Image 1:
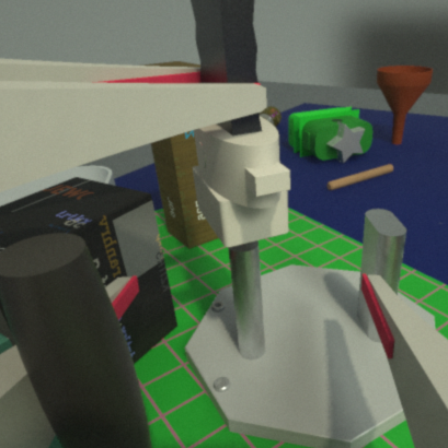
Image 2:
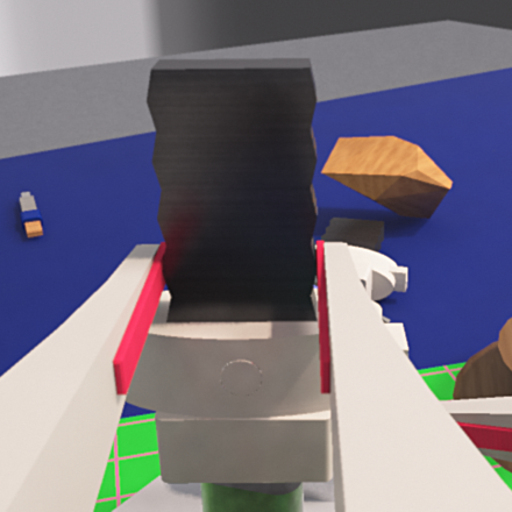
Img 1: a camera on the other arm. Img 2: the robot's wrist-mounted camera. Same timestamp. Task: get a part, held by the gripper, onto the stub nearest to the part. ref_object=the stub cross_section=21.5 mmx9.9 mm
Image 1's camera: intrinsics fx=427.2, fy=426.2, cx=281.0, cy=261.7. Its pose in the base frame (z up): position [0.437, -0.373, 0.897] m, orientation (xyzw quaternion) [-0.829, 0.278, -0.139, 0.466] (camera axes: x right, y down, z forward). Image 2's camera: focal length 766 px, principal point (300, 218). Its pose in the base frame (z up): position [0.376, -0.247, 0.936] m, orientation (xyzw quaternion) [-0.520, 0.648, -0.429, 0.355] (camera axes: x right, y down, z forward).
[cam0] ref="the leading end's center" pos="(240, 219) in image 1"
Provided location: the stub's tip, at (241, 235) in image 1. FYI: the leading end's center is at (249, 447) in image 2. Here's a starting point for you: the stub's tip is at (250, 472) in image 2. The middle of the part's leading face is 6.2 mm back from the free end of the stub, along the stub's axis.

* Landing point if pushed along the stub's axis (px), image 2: (250, 471)
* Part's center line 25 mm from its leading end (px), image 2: (244, 339)

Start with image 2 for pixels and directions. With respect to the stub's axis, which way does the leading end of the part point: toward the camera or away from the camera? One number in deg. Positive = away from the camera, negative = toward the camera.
0.5

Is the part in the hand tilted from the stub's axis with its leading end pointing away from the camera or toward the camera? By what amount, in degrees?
0.5 degrees away
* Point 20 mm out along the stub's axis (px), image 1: (236, 179)
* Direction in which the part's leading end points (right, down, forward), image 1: [0.03, 0.85, 0.53]

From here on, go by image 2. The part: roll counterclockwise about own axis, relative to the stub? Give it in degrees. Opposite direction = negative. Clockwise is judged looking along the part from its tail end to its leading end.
15.0

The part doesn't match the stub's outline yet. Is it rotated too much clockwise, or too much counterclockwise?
It's rotated too much counterclockwise.
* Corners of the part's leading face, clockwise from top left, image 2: (176, 415), (328, 414), (332, 483), (159, 484)
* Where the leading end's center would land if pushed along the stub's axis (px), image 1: (242, 235)

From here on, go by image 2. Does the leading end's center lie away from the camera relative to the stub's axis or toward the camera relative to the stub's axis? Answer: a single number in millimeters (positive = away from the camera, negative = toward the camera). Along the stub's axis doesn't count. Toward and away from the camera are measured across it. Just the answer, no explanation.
0.1

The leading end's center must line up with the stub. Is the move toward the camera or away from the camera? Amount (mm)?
0.1 mm toward

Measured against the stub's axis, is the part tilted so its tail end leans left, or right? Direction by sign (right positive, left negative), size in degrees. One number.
0.2
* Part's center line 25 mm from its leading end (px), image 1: (233, 143)
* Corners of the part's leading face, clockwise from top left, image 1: (197, 207), (252, 195), (290, 233), (225, 248)
